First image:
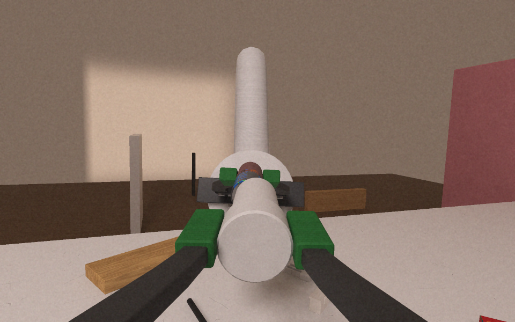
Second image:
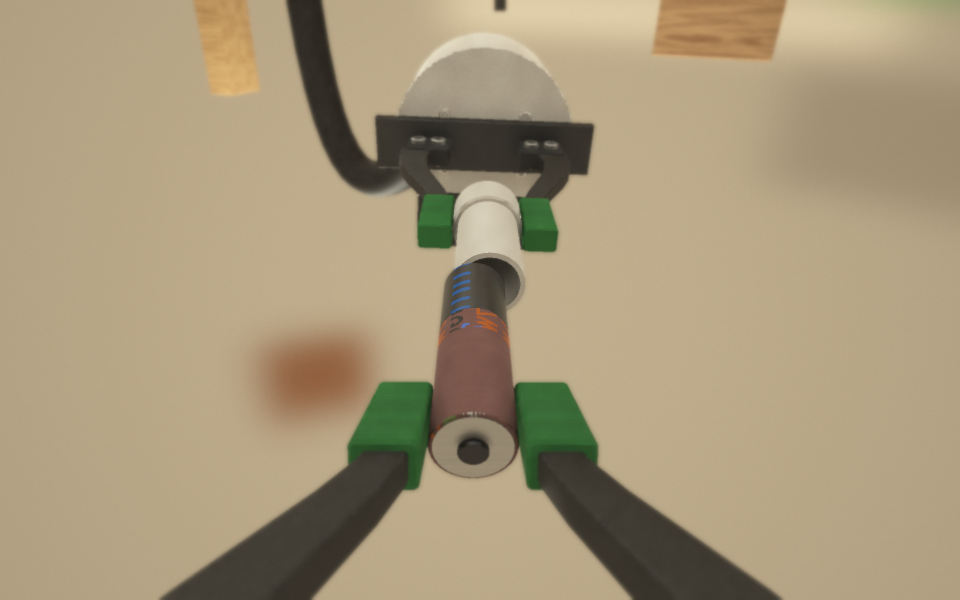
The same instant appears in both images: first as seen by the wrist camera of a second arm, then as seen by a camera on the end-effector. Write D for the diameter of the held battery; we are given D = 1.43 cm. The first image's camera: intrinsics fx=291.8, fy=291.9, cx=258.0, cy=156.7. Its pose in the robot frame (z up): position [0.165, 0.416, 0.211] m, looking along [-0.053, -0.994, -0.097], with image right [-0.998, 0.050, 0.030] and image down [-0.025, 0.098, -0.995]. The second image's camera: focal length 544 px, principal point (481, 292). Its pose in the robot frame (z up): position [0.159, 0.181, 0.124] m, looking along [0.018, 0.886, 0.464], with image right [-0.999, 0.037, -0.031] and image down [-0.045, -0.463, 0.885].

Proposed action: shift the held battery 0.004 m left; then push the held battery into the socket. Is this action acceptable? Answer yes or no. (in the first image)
No. That move goes the wrong way. Shift the held battery 0.004 m right. Then guide it straight in.
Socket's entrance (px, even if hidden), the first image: (255, 197)
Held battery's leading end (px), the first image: (247, 196)
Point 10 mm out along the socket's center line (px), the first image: (255, 191)
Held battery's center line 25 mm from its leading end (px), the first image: (249, 183)
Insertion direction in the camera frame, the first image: [0.00, 0.15, -0.99]
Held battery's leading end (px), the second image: (474, 289)
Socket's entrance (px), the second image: (489, 285)
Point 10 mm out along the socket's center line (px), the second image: (490, 307)
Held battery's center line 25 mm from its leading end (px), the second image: (473, 352)
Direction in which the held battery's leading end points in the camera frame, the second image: [-0.01, -0.50, 0.87]
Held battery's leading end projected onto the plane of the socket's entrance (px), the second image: (474, 284)
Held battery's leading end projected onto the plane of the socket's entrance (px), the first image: (247, 197)

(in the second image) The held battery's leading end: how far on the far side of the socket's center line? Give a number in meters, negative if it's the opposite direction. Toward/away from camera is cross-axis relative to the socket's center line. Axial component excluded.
0.000
